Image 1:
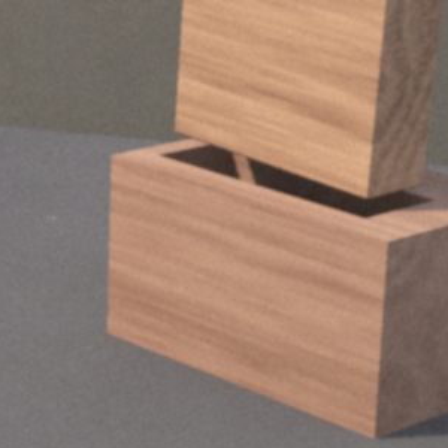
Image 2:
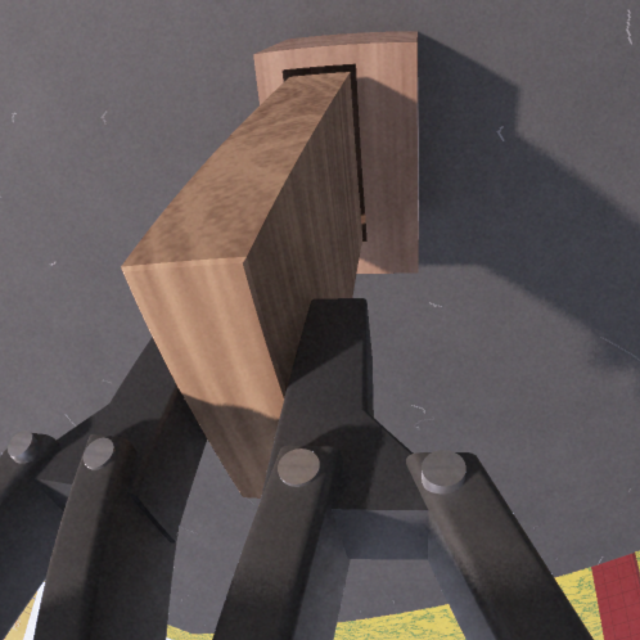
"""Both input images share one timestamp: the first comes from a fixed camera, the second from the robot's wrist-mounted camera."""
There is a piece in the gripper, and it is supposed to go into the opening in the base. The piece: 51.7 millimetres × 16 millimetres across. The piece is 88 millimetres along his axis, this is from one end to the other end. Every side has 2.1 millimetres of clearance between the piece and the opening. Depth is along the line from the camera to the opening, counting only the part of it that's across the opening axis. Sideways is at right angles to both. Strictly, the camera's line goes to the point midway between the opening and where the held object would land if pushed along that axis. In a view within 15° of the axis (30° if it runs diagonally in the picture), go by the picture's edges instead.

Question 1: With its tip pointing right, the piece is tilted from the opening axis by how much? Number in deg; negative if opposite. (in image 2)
-1
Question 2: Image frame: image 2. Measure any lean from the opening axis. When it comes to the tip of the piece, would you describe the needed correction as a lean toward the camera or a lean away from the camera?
Away
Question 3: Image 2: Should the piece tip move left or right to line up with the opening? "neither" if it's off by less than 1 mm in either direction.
neither
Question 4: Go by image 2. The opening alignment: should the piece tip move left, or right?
left
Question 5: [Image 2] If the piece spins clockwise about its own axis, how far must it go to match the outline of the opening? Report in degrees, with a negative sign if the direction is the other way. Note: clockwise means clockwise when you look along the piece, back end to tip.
0
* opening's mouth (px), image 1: x=293, y=177
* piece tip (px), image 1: x=295, y=159
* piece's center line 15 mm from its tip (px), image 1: x=301, y=84
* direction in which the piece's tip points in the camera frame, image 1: [-0.07, 0.93, 0.37]
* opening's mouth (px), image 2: x=326, y=160
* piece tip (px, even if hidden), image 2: x=328, y=161
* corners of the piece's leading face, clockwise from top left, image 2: x=291, y=78, x=348, y=73, x=361, y=236, x=313, y=238
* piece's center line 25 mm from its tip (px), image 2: x=312, y=201
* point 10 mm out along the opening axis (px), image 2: x=320, y=172
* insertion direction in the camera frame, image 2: [-0.01, -0.69, 0.73]
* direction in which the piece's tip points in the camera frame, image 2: [-0.01, -0.71, 0.70]
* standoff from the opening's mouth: 3 mm
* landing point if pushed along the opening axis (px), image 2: x=330, y=157
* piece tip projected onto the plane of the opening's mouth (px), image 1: x=294, y=175
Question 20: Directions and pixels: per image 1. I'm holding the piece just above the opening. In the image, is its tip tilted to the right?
No
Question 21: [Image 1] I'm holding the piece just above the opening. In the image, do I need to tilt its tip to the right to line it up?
Yes
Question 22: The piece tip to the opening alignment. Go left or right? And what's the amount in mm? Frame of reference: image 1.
0 mm
